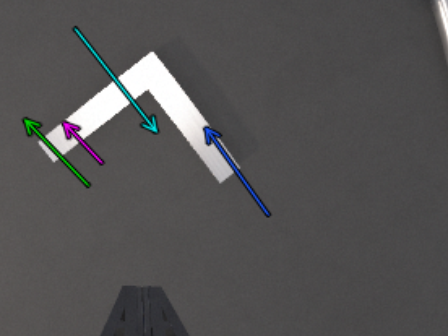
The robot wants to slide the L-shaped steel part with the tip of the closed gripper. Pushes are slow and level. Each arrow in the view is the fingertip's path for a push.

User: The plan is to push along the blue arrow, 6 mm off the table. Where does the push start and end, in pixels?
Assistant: From (268, 214) to (206, 128)

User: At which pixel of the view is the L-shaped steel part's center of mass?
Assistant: (144, 116)

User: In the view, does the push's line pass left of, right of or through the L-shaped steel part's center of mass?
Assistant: Right of it

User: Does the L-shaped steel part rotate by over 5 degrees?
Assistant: Yes
